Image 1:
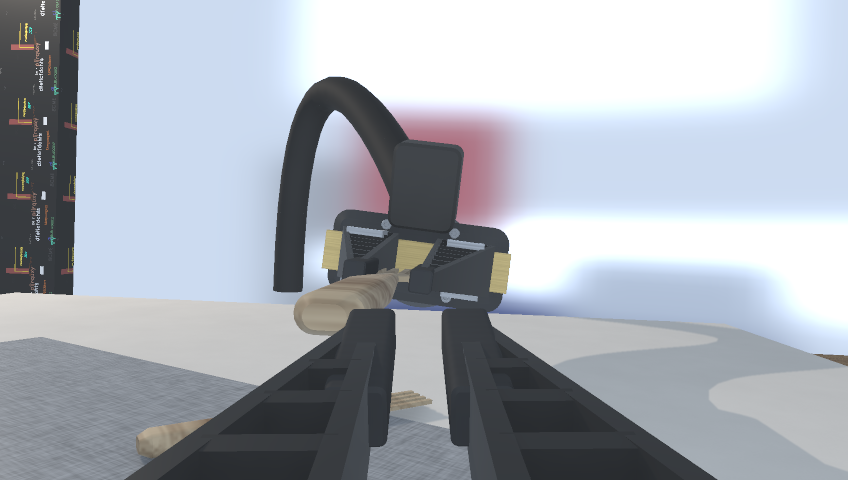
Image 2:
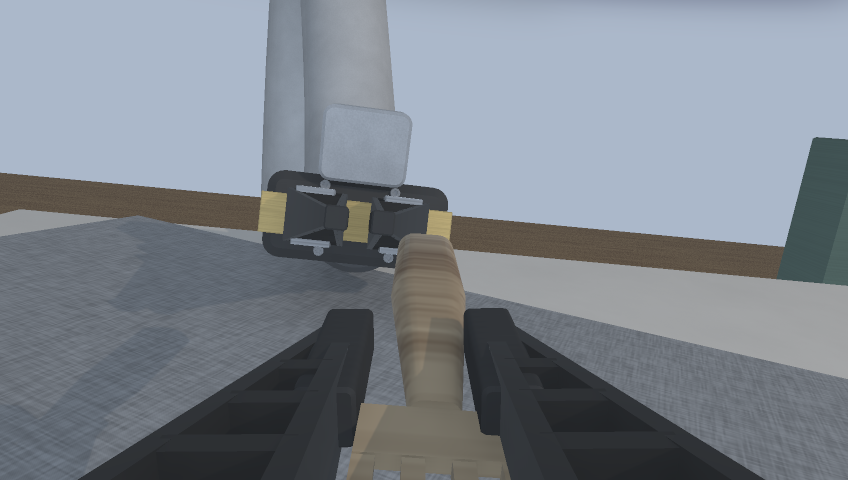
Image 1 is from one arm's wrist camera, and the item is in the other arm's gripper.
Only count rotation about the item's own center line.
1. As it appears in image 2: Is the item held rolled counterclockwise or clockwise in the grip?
clockwise
